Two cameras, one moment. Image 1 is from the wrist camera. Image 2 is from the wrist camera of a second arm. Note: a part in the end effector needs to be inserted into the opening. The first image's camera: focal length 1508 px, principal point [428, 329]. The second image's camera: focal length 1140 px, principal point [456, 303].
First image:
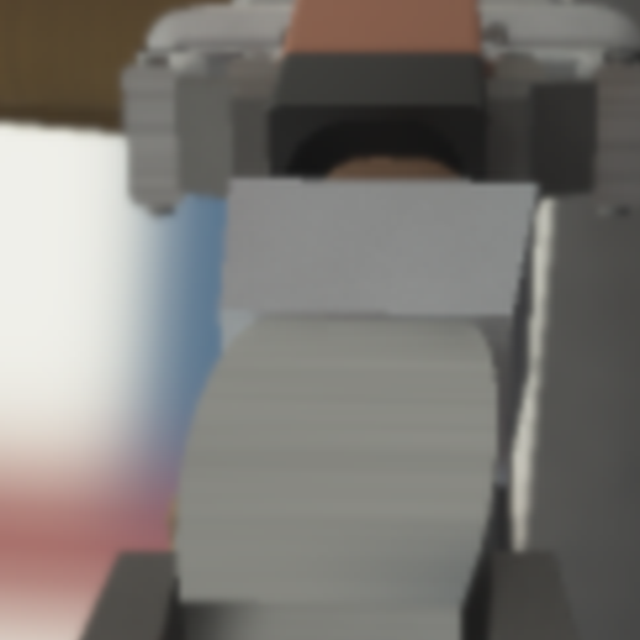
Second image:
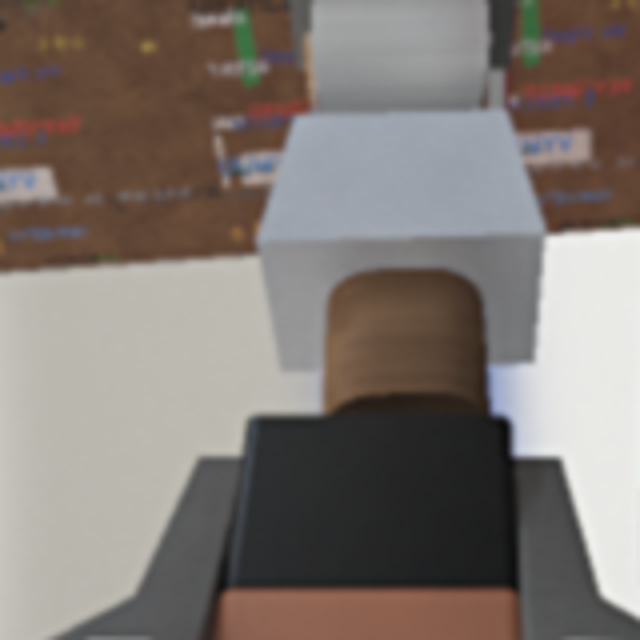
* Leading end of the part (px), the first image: [395, 207]
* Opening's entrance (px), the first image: [378, 186]
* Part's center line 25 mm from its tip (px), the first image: [380, 309]
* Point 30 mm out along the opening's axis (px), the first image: [369, 304]
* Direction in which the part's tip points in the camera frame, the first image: [0.04, -0.51, 0.86]
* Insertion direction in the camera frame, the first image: [0.00, -0.51, 0.86]
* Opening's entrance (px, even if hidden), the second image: [384, 474]
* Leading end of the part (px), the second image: [406, 428]
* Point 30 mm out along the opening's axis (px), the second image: [394, 271]
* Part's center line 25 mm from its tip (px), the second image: [404, 264]
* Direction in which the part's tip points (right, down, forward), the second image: [0.04, 0.74, -0.67]
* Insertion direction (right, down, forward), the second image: [0.00, 0.74, -0.67]
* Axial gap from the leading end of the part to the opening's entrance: 6 mm
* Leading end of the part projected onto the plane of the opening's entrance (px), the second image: [405, 474]
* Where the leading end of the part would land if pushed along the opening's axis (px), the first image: [396, 186]
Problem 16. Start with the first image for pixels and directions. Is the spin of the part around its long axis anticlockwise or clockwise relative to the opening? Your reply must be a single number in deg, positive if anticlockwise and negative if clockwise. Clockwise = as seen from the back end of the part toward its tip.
0
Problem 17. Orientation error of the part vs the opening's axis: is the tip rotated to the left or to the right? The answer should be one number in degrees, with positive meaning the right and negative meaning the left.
2
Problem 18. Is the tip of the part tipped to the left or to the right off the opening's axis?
Right
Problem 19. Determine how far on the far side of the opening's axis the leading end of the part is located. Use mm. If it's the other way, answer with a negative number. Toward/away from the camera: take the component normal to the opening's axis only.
0
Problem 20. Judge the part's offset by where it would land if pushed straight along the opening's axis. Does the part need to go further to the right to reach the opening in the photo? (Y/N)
N
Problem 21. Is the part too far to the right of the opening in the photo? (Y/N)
Y
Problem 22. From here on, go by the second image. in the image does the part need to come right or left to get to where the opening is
left
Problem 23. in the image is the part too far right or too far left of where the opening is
too far right
